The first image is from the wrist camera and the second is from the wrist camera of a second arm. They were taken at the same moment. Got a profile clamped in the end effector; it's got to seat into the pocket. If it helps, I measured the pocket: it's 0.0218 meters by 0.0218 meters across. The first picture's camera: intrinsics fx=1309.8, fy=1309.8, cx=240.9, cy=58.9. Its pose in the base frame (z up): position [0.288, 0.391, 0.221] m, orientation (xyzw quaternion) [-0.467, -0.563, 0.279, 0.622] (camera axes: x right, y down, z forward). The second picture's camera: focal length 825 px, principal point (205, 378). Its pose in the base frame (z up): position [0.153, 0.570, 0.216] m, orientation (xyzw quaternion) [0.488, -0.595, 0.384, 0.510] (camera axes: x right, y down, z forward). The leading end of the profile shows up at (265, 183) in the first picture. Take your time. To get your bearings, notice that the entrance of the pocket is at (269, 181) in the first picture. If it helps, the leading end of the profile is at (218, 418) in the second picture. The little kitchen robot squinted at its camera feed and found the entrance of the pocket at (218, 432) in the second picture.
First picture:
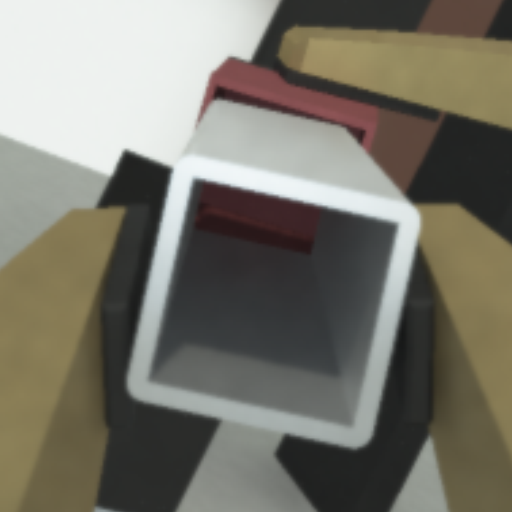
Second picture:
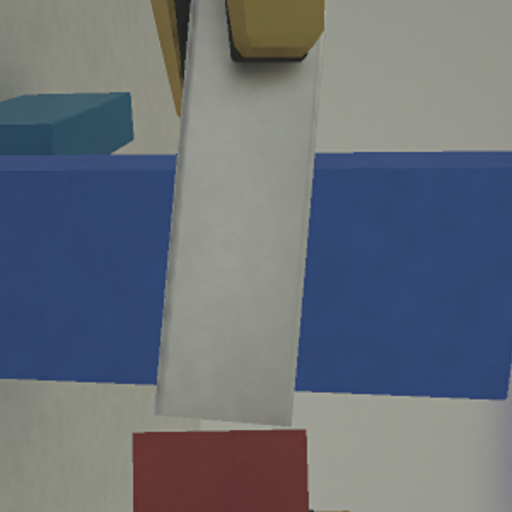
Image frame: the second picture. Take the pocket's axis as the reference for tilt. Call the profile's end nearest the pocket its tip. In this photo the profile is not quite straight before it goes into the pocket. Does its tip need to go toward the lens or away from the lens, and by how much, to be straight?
Toward the lens, 4°
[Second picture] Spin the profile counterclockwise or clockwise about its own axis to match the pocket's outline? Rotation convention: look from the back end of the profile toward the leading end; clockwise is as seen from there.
clockwise
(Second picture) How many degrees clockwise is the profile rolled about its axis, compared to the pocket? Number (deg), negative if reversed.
-4
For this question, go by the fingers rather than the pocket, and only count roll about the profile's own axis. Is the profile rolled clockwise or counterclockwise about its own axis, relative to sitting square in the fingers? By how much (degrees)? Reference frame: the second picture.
clockwise, 13°
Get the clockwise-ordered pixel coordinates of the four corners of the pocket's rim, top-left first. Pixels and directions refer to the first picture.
(216, 85), (366, 130), (321, 276), (174, 230)
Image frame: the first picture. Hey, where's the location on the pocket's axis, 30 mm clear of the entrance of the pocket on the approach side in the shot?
(247, 232)
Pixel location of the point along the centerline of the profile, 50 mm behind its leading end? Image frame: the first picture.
(269, 243)
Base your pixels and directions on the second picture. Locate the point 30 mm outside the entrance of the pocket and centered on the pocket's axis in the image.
(214, 242)
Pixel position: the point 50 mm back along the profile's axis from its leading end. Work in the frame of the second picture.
(246, 99)
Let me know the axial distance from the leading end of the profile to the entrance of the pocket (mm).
2.2 mm
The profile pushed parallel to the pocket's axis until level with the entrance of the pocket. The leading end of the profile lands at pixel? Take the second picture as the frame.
(219, 432)
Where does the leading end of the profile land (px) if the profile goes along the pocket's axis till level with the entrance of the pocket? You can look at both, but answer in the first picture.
(266, 179)
